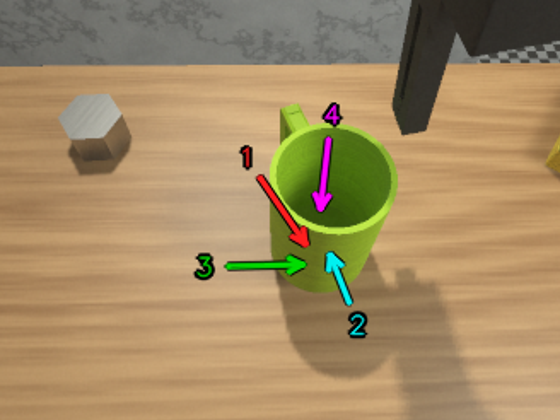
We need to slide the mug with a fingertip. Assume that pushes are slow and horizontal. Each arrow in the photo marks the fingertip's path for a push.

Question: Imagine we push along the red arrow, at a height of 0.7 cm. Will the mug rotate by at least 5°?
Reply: Yes
